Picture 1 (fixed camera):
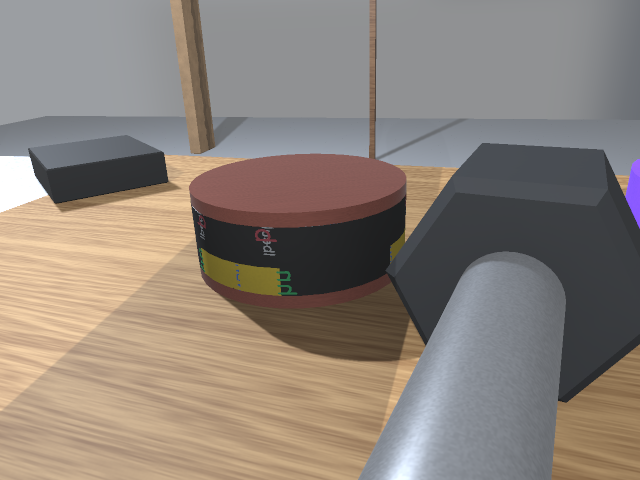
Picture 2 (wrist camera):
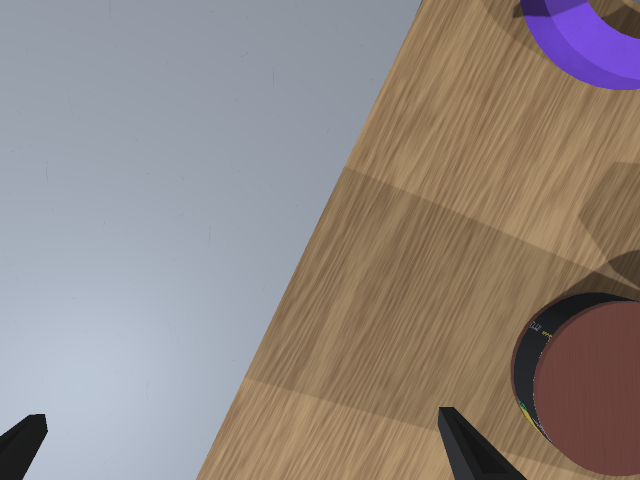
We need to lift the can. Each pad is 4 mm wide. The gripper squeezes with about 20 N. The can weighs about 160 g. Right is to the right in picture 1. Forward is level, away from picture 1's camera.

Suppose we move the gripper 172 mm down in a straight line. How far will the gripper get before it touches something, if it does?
All the way
